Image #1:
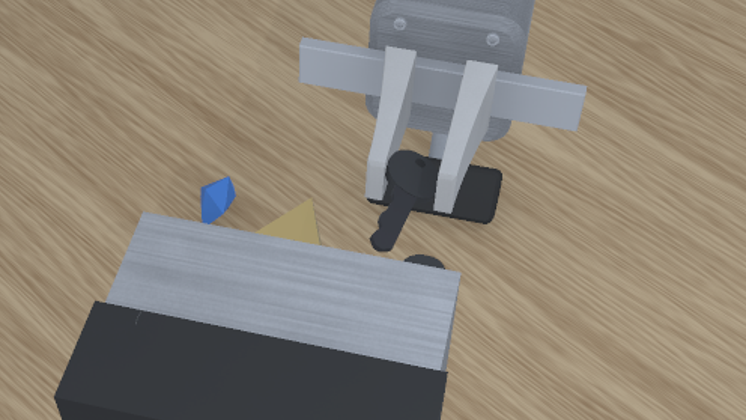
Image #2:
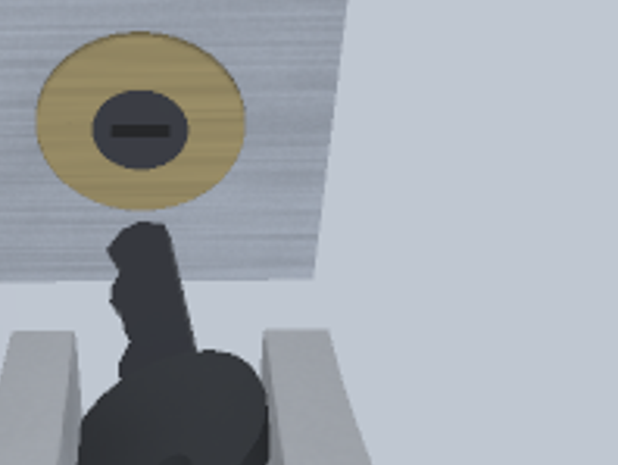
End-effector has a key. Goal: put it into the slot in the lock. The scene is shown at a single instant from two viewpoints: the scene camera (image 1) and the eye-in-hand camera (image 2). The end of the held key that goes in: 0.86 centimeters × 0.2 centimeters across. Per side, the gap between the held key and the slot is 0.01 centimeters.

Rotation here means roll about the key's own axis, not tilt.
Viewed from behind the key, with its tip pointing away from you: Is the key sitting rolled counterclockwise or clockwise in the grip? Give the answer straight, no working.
Counterclockwise

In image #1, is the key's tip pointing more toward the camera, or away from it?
Toward

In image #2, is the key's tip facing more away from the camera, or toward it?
Away

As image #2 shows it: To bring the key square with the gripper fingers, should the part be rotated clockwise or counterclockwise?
Clockwise
